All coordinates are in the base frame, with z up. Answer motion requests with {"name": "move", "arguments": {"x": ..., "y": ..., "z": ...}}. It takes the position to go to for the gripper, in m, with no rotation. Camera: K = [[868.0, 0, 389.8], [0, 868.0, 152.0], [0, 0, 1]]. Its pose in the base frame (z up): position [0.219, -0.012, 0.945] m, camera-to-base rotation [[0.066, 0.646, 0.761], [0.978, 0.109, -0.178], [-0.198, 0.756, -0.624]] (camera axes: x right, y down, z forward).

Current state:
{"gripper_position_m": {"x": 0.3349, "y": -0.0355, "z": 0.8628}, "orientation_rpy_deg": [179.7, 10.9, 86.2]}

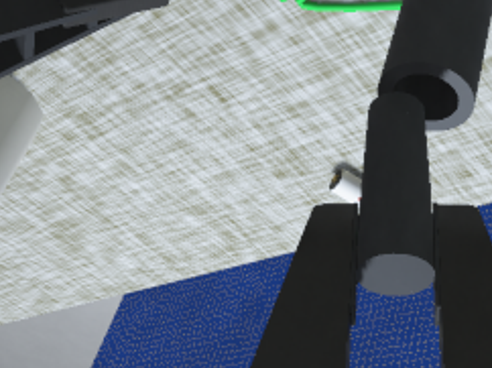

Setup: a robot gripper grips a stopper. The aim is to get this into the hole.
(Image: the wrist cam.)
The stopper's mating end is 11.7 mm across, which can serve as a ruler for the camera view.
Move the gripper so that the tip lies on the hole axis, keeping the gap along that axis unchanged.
{"name": "move", "arguments": {"x": 0.3340, "y": -0.0306, "z": 0.8628}}
